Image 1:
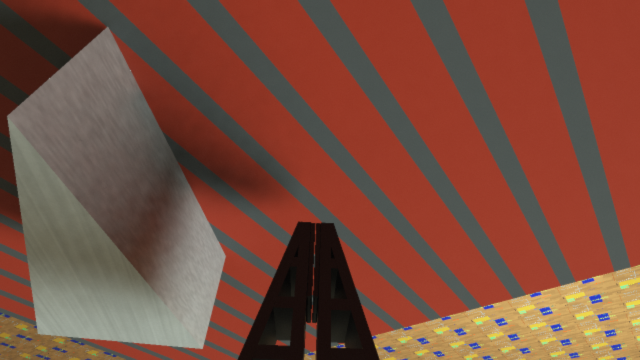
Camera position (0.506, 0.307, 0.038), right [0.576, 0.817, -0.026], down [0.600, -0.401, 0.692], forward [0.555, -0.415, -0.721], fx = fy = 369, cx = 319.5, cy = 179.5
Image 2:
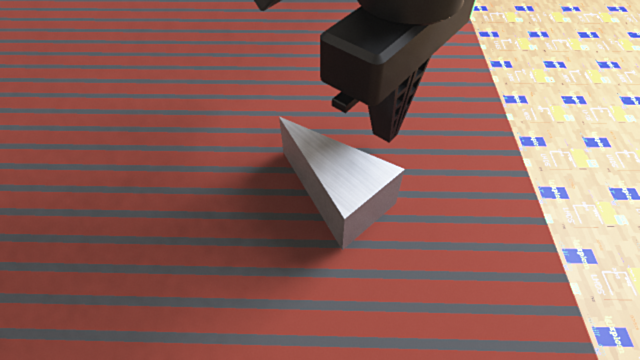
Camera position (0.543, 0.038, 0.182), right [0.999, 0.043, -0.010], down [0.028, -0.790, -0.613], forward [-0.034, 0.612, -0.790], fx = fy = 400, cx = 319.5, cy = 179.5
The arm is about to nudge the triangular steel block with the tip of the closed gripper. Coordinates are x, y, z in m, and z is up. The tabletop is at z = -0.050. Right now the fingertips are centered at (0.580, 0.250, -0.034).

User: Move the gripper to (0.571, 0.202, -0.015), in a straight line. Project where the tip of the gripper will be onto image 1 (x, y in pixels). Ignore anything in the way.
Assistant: (172, 320)

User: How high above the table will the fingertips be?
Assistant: 0.035 m

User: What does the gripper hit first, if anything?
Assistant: The triangular steel block

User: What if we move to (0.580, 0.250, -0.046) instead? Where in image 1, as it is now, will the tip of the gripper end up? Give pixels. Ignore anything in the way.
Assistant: (316, 209)

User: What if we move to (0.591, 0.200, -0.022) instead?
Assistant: (219, 324)
